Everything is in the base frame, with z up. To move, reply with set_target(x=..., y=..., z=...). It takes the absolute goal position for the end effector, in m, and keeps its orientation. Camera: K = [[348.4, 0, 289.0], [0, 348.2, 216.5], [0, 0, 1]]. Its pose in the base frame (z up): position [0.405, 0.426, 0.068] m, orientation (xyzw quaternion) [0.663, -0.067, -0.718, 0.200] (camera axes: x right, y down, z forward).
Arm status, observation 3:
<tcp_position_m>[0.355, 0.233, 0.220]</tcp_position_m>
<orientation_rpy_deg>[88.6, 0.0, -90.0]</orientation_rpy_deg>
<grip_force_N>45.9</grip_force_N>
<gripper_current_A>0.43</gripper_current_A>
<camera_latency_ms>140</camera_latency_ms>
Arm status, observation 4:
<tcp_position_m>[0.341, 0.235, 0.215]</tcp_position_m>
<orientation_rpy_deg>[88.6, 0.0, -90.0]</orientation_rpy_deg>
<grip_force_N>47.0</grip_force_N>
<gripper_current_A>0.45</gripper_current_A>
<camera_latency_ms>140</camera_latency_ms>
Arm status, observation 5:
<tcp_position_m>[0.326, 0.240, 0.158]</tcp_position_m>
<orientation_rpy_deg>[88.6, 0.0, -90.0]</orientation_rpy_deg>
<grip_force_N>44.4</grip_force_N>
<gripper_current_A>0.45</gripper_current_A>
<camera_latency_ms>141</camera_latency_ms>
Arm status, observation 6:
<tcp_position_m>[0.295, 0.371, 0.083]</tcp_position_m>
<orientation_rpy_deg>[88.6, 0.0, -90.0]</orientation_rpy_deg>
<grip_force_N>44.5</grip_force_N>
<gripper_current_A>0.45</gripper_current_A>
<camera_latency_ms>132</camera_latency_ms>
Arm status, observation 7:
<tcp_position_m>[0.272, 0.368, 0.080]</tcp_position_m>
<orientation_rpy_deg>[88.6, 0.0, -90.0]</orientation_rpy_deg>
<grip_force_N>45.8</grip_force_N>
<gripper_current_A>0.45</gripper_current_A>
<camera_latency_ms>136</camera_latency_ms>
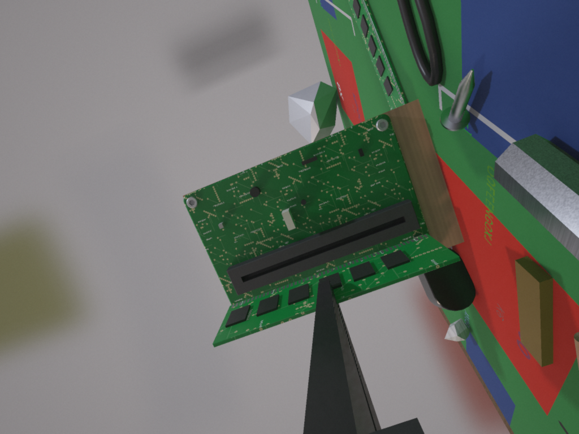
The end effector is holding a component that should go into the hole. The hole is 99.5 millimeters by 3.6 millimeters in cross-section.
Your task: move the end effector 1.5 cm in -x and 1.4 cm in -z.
set_target(x=0.257, y=0.368, z=0.066)
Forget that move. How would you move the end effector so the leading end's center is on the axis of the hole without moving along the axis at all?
set_target(x=0.272, y=0.367, z=0.081)
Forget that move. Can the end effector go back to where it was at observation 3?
set_target(x=0.355, y=0.233, z=0.220)
